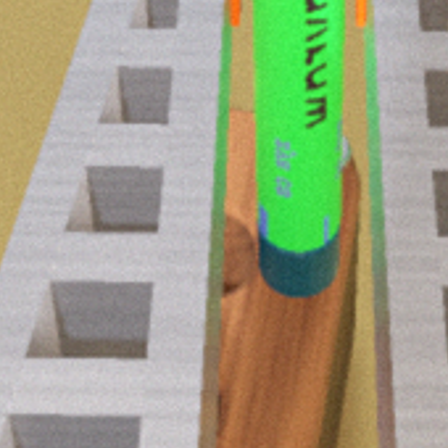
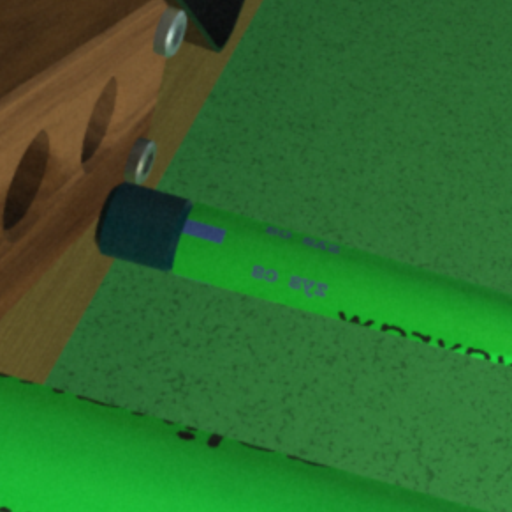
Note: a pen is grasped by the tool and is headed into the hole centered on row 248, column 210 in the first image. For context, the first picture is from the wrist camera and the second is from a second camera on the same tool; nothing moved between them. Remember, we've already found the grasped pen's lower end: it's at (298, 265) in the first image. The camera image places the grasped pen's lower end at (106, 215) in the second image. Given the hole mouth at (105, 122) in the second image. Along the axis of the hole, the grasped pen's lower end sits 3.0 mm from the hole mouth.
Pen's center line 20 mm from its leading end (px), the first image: (298, 160)
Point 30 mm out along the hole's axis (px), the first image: (202, 100)
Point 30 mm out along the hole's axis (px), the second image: (335, 199)
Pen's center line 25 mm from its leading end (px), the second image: (297, 269)
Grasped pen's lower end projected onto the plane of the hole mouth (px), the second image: (82, 207)
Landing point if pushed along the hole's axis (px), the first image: (298, 279)

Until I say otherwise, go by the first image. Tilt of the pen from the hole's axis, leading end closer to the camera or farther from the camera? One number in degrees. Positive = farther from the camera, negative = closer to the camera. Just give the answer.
-3

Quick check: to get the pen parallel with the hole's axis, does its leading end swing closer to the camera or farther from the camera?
Farther

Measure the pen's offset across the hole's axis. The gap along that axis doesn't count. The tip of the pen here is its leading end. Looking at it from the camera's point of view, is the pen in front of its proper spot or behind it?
front

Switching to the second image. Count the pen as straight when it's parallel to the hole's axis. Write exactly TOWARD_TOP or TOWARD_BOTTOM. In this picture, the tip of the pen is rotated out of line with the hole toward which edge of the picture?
TOWARD_BOTTOM

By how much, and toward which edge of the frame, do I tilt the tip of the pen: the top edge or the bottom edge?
2° toward the top edge
